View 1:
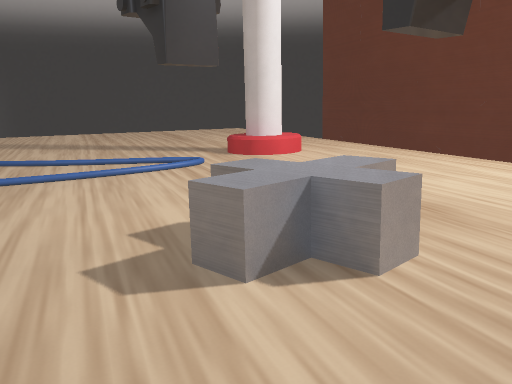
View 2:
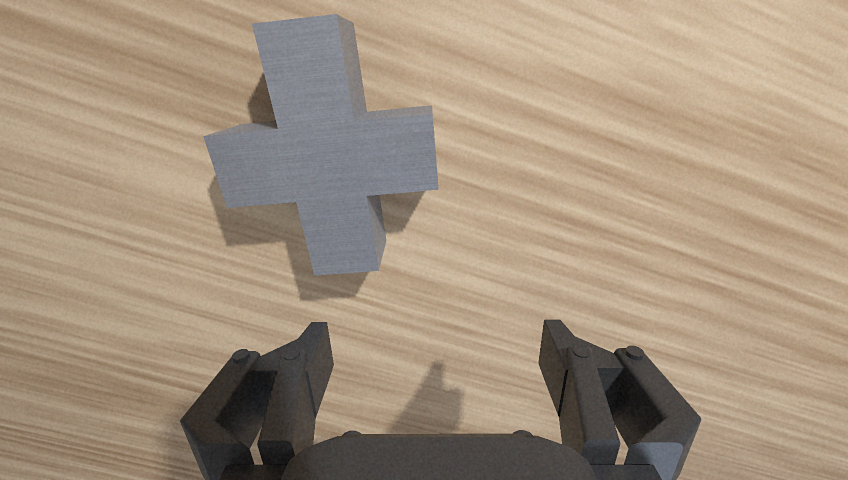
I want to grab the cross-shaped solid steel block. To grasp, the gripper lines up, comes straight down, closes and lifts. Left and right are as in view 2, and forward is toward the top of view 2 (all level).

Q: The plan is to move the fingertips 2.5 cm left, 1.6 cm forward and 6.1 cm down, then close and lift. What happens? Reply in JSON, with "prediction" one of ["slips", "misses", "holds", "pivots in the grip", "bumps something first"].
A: {"prediction": "pivots in the grip"}

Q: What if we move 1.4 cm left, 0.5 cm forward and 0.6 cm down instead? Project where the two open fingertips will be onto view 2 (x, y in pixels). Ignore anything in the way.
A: [295, 322] and [499, 320]

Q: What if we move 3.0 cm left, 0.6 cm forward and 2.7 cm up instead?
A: [197, 389] and [458, 387]

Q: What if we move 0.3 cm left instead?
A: [321, 344] and [531, 342]

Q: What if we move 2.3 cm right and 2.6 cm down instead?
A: [401, 303] and [580, 300]

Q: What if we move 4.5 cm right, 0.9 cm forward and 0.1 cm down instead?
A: [459, 322] and [678, 319]

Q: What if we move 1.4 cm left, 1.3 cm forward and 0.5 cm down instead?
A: [290, 302] and [500, 300]

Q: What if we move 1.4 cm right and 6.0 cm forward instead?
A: [358, 177] and [619, 172]

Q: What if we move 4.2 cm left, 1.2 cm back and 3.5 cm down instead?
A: [257, 311] and [420, 309]
